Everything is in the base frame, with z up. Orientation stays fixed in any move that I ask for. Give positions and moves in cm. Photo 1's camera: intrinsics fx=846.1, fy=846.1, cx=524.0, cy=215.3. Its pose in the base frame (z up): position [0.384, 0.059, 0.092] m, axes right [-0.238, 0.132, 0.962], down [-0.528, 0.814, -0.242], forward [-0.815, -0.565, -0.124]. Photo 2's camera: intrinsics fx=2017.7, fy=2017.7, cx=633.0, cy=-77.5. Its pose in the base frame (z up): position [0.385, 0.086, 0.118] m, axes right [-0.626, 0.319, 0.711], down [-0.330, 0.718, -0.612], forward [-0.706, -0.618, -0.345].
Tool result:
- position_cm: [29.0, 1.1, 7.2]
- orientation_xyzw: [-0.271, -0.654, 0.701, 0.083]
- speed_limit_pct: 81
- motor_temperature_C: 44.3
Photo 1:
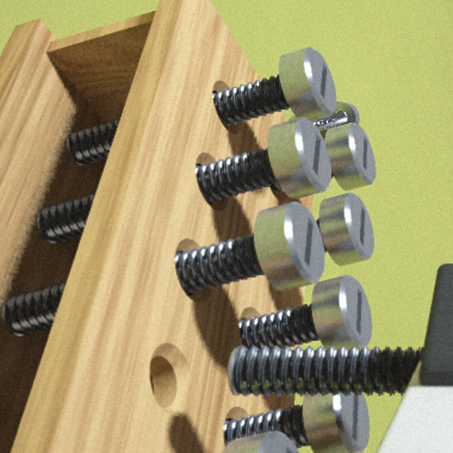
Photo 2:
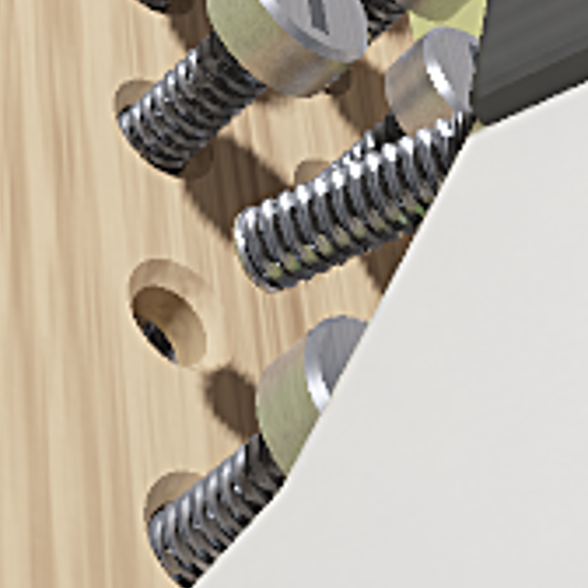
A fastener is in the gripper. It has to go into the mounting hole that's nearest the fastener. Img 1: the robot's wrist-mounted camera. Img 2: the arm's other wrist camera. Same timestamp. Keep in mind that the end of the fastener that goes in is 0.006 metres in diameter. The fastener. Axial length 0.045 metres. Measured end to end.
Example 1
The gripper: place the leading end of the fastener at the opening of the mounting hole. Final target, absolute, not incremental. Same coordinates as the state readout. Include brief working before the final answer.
Now at [29.0, 1.1, 7.2]
Move by [-0.2, -0.2, -1.0]
x: 29.0 - 0.2 = 28.8
y: 1.1 - 0.2 = 0.9
z: 7.2 - 1.0 = 6.2
=> [28.8, 0.9, 6.2]
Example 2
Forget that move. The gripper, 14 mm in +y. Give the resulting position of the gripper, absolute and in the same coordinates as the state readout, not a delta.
[29.0, 2.5, 7.2]
